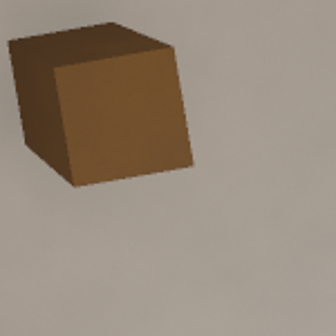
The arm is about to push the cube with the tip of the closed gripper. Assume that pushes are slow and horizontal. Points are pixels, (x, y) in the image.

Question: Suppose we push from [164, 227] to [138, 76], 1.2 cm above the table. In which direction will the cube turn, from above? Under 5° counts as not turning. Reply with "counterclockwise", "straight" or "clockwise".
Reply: counterclockwise
